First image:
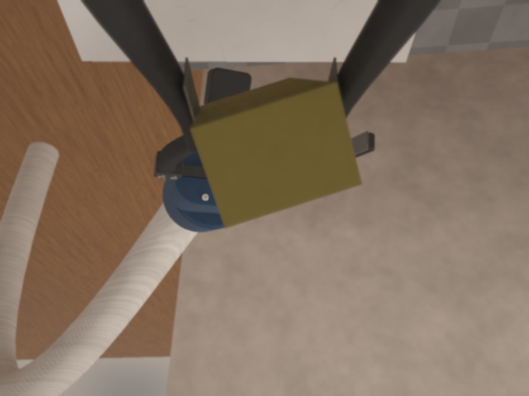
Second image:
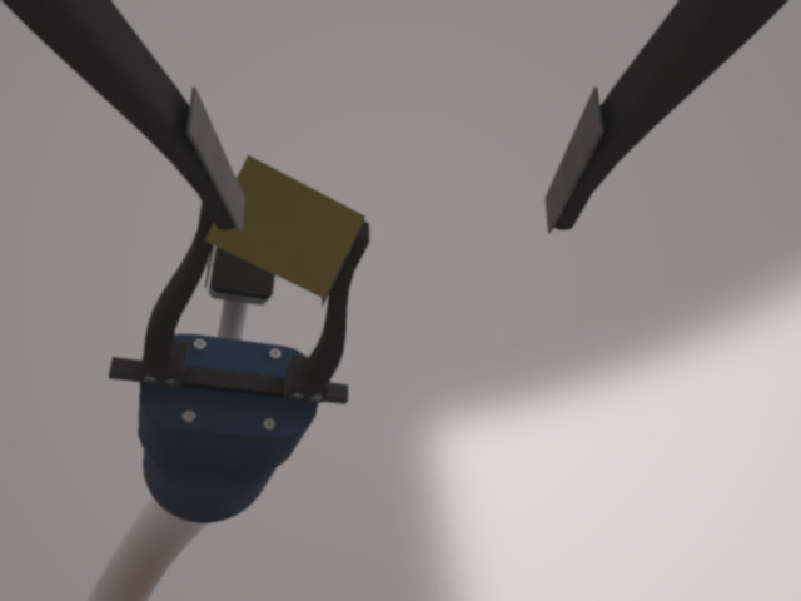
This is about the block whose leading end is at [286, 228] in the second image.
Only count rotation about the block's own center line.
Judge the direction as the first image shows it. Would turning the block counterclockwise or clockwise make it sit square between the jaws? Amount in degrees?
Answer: clockwise, 17°
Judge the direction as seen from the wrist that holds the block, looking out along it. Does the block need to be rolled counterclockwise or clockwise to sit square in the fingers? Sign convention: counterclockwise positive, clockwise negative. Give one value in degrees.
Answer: -17
